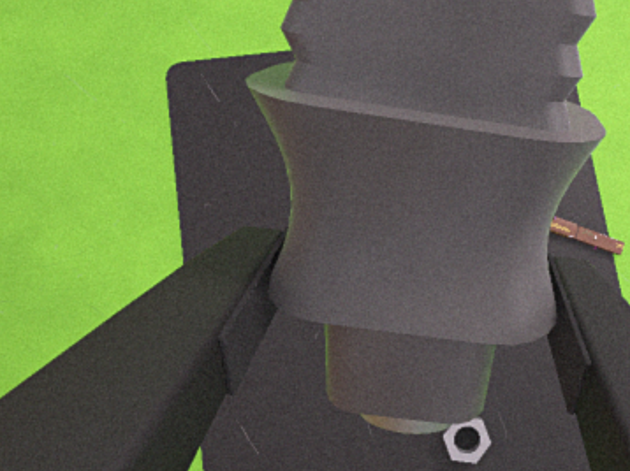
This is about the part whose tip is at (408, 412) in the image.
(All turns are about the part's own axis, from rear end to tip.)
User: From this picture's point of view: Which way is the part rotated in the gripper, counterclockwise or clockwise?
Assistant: Clockwise
